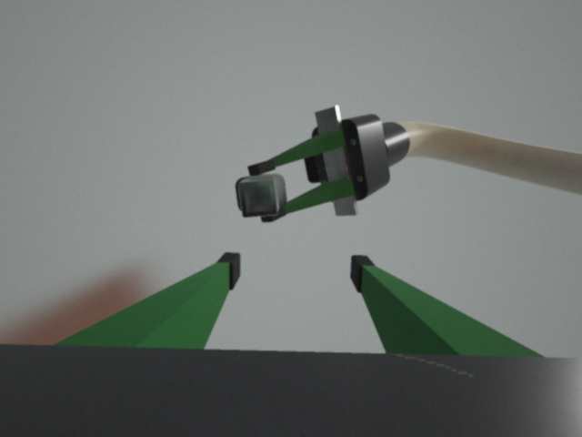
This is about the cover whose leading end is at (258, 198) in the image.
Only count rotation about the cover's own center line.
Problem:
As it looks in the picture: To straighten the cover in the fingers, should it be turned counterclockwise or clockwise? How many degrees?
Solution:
7.6° counterclockwise
